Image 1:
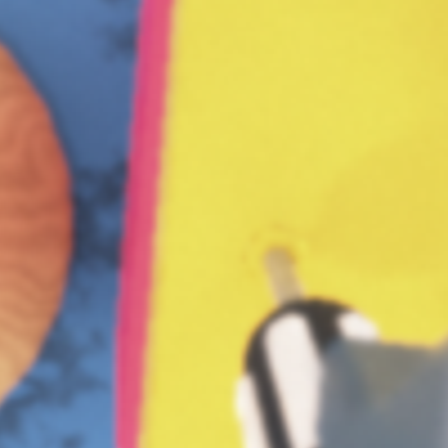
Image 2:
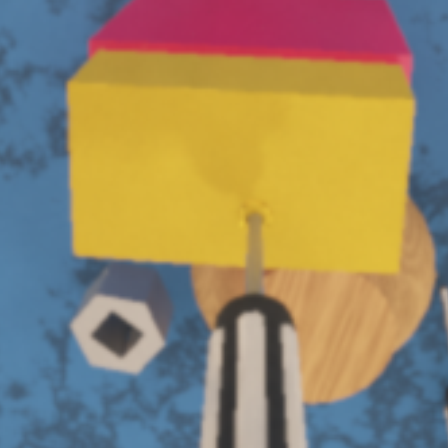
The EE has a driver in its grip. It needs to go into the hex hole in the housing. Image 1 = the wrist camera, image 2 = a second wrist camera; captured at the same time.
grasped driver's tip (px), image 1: (276, 261)
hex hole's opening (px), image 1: (277, 260)
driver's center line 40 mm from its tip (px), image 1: (312, 362)
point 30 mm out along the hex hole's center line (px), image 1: (304, 313)
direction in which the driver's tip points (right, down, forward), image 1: [-0.02, -0.16, 0.99]
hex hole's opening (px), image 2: (254, 218)
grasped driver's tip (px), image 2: (254, 219)
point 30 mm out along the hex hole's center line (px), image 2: (244, 290)
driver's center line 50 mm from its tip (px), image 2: (254, 356)
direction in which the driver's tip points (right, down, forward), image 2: [-0.04, -0.29, 0.96]
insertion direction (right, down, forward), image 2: [0.02, -0.29, 0.96]
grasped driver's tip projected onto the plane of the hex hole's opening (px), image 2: (254, 218)
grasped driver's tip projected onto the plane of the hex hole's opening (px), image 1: (276, 260)
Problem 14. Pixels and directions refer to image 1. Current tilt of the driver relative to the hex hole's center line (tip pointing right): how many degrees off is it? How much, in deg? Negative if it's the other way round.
0
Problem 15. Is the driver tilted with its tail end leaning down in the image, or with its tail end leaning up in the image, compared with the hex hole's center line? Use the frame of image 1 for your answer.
down
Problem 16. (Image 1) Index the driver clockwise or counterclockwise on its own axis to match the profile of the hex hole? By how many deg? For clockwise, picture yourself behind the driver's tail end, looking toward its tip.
Can't tell exactly from this view: somewhere between 25 degrees clockwise and 12 degrees counterclockwise. A closer look or another angle would help.
